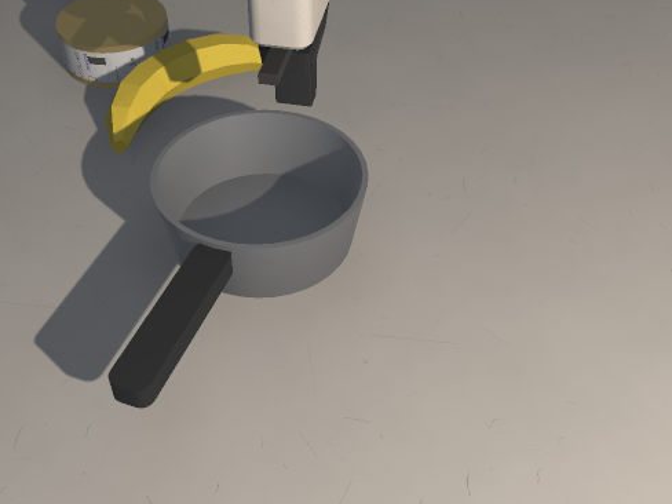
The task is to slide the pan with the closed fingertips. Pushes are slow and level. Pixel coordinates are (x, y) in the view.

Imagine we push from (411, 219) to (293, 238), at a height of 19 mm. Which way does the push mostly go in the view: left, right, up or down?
left

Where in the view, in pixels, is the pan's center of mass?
(257, 218)

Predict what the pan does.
It slides, and turns clockwise by about 10° (seen from above).
